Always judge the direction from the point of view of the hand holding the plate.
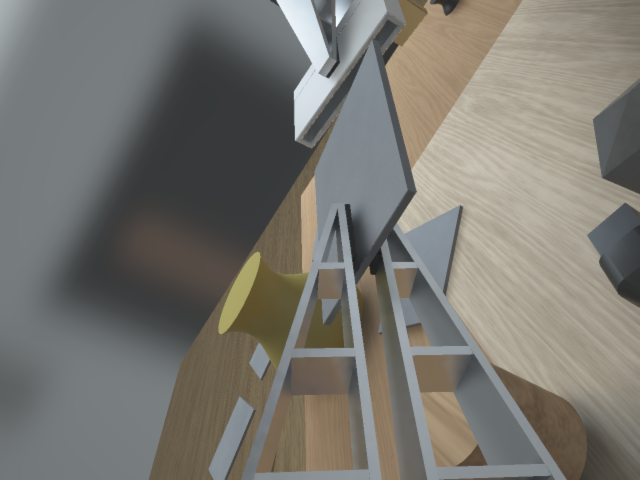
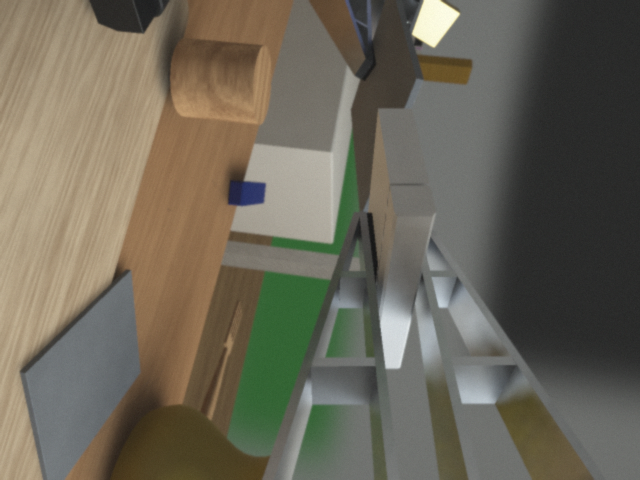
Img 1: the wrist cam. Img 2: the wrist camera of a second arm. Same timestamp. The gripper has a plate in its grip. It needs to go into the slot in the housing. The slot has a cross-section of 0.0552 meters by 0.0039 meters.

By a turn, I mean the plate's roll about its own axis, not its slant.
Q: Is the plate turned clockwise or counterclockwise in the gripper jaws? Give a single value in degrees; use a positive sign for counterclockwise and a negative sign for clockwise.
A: -17
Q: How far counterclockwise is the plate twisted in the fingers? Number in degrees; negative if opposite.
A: -17
